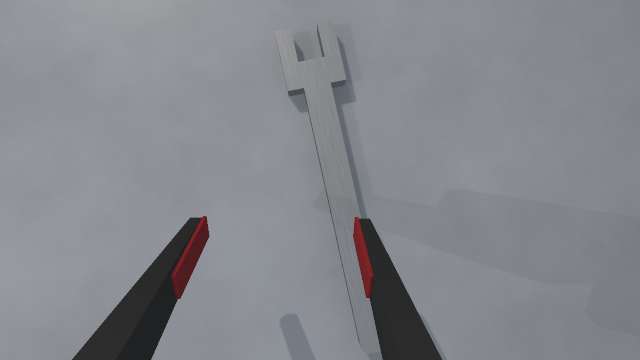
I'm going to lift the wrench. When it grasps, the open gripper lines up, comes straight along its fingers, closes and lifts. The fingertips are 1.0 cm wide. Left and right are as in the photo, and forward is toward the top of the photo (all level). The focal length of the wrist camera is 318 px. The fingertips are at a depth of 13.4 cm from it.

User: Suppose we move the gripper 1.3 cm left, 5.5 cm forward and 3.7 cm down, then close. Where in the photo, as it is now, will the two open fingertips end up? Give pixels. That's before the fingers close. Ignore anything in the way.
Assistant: [208, 118] and [320, 120]

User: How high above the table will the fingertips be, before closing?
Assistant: 0.7 cm

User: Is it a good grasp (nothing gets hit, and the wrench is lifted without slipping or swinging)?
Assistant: No

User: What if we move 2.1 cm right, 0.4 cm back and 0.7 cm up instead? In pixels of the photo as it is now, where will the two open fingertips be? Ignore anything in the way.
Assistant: [255, 238] and [407, 238]
